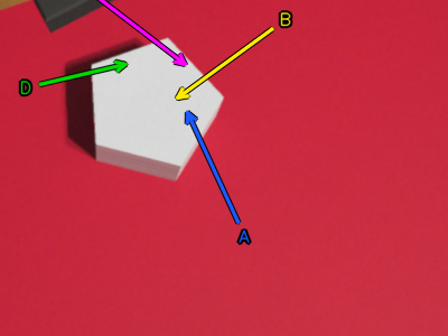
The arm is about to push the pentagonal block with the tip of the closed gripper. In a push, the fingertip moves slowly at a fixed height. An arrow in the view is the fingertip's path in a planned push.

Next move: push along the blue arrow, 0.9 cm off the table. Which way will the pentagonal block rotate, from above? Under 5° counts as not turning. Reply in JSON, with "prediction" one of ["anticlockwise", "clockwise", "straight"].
{"prediction": "anticlockwise"}
